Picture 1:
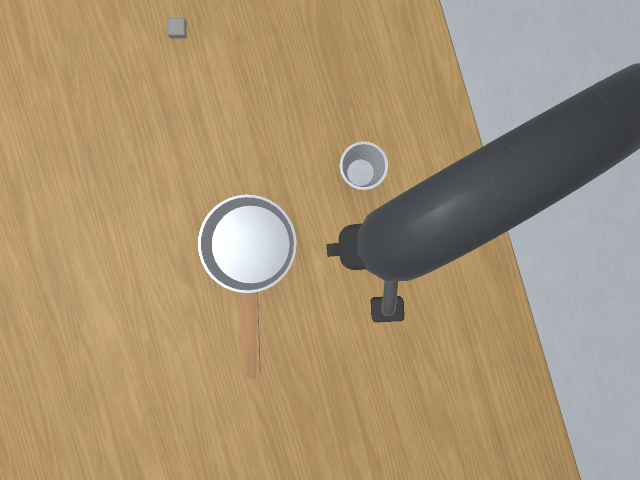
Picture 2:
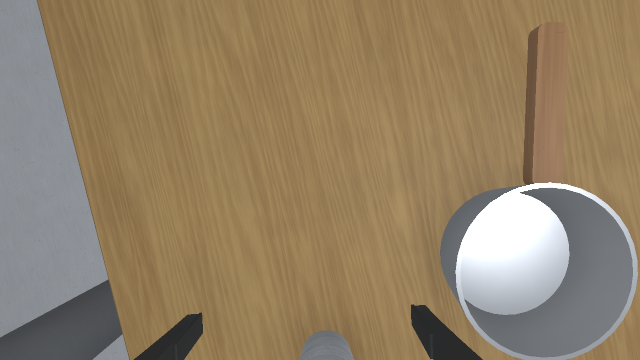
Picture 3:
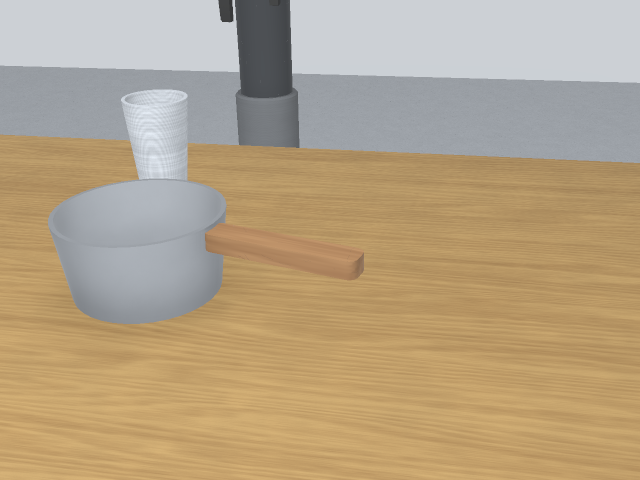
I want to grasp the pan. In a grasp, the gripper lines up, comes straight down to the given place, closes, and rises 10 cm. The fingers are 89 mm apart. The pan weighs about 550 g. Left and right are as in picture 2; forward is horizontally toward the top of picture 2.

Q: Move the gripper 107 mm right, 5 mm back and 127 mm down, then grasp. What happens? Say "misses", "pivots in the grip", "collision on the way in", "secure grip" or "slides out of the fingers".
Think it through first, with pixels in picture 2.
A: Open fingertips: (397, 261) and (516, 256)
Their height above the table: 59 mm
Way in: clear.
The fingers overlap it by 6 mm from their tips.
Width at the pads: 4 mm
Once gripped, the pads press on it about 15° from head-on.
Weight: about 550 g
Center of mass: (519, 251), 63 mm horizontally from the middle of where it's gripped
That's more twist than the pads can resist.
Answer: pivots in the grip
